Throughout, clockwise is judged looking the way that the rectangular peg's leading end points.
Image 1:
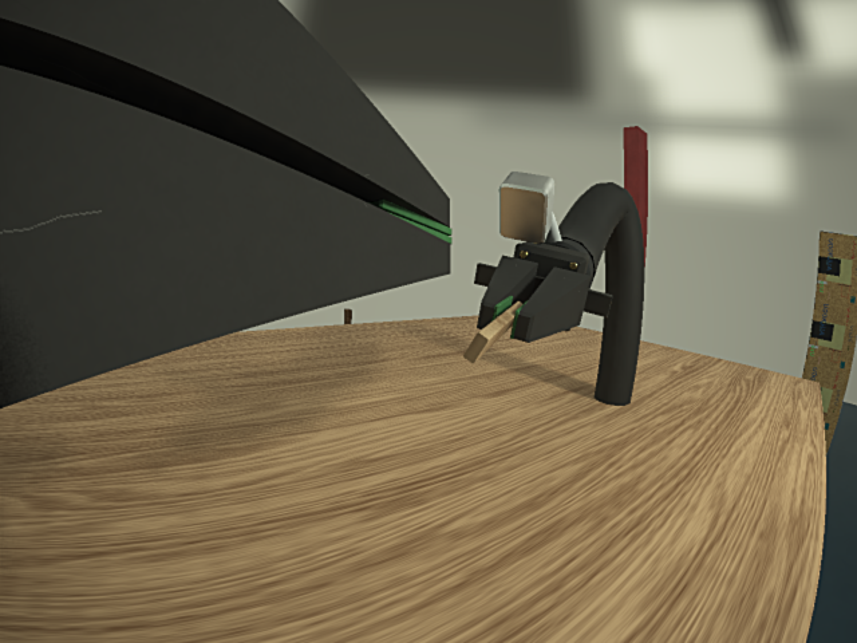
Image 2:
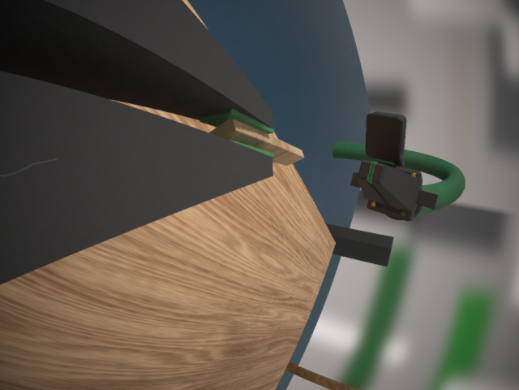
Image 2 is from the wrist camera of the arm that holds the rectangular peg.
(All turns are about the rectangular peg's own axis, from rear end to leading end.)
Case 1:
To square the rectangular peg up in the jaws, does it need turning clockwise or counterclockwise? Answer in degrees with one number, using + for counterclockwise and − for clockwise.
-20.5

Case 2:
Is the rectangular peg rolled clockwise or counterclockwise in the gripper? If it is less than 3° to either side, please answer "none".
Counterclockwise

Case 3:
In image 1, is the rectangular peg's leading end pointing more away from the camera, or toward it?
Toward
